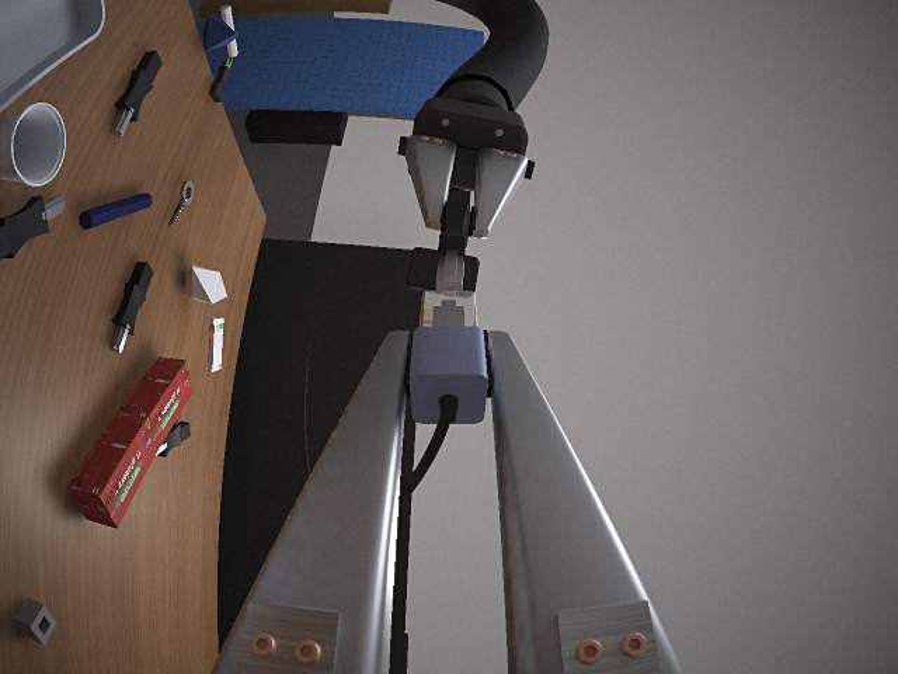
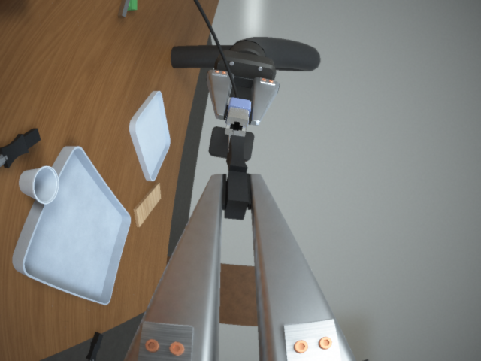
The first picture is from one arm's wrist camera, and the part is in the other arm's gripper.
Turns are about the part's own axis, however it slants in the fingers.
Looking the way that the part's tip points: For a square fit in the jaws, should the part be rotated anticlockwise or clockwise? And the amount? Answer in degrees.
Anticlockwise, 10°
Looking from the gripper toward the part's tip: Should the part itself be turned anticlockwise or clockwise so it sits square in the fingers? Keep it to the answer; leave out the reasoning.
Anticlockwise
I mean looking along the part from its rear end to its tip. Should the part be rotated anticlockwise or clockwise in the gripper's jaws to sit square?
Anticlockwise
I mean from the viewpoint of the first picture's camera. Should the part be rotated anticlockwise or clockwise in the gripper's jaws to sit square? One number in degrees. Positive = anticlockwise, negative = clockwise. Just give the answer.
-10
